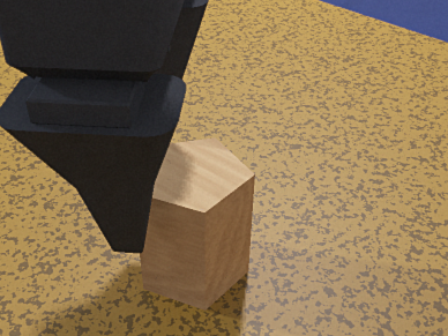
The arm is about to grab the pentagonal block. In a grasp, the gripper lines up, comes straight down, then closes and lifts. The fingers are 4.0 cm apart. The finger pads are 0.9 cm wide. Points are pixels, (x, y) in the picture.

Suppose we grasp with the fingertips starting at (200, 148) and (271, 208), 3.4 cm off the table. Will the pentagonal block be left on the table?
No
